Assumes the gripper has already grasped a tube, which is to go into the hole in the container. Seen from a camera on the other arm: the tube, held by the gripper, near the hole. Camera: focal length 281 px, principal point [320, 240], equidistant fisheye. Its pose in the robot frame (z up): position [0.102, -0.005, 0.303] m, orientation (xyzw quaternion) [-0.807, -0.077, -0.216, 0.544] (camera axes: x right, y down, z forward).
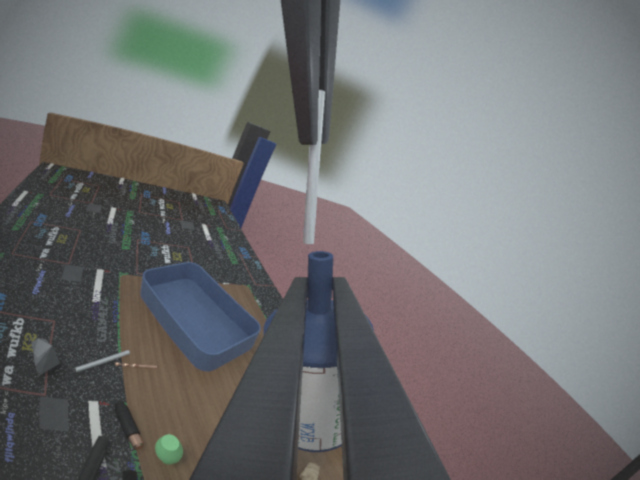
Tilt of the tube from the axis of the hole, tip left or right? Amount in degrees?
Left, 3 degrees
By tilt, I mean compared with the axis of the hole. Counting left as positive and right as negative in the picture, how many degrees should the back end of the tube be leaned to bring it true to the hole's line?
3°
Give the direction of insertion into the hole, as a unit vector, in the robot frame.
[0.40, -0.11, -0.91]
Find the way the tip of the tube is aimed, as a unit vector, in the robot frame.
[0.34, -0.19, -0.92]
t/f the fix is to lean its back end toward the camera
true
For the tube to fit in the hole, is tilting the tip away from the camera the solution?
Yes
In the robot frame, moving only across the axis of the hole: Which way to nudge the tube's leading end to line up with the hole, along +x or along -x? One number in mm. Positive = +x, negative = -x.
5.6
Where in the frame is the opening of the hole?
[320, 255]
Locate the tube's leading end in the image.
[308, 242]
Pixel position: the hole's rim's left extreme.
[312, 254]
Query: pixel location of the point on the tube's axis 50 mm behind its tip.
[315, 140]
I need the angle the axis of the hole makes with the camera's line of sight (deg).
70 degrees
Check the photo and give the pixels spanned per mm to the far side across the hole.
0.7
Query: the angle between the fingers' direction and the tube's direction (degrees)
11 degrees
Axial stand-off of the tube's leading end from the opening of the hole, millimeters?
6.1 mm
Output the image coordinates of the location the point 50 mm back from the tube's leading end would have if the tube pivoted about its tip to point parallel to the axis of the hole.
[310, 139]
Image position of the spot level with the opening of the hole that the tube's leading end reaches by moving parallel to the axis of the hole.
[308, 254]
